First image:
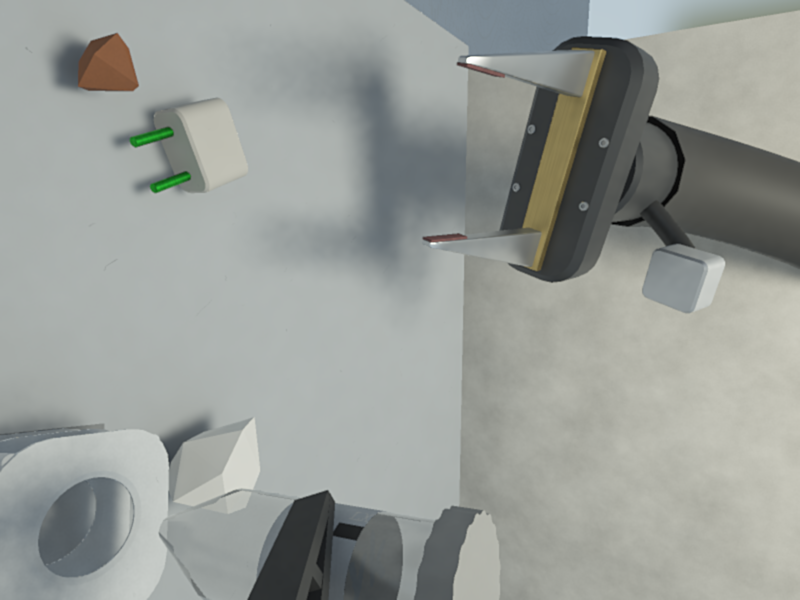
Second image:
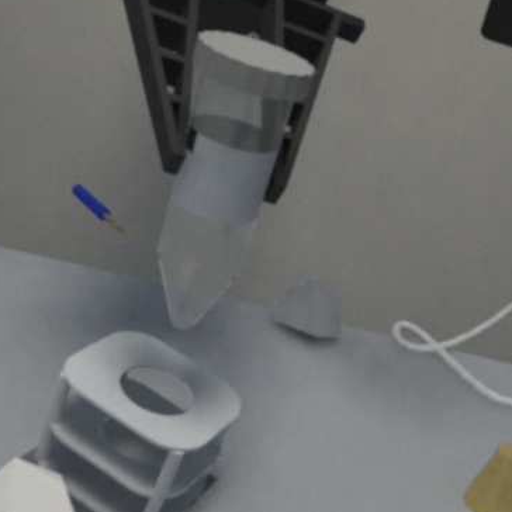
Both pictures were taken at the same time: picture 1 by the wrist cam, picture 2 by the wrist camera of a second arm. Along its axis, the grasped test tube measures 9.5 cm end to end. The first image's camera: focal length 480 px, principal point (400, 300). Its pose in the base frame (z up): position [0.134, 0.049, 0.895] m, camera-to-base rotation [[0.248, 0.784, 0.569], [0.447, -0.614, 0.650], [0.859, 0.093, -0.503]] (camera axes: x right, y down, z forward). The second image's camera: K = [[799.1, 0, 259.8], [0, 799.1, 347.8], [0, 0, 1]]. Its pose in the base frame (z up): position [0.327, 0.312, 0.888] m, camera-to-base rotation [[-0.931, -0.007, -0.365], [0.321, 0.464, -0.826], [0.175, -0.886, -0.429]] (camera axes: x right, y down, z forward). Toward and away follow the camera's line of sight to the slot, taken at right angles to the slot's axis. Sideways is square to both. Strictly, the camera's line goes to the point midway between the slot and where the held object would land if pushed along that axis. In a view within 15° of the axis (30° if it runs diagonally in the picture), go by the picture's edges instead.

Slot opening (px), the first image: (91, 525)
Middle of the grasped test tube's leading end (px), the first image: (169, 528)
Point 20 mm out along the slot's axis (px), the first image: (129, 532)
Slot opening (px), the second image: (158, 388)
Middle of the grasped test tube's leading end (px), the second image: (181, 324)
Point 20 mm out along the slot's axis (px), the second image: (175, 345)
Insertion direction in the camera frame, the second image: [-0.36, 0.79, 0.49]
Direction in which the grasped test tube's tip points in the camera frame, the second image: [-0.28, 0.81, 0.52]
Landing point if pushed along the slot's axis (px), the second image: (154, 394)
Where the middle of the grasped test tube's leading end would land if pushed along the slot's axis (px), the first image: (107, 517)
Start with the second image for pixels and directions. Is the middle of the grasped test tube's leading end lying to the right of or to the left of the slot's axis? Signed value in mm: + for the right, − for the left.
-0.7
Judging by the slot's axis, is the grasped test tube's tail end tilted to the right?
No
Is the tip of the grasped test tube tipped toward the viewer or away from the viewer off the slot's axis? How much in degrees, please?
1.5° away
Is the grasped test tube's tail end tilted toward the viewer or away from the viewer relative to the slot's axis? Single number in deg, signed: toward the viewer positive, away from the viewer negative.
1.5
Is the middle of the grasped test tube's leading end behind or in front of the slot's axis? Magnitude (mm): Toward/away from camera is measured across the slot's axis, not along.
4.9 mm in front
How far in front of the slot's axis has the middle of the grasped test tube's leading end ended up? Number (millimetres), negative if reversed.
4.9
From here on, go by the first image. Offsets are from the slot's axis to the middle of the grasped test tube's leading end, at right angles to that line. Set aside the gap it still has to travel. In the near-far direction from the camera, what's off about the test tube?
It's too far from the camera.
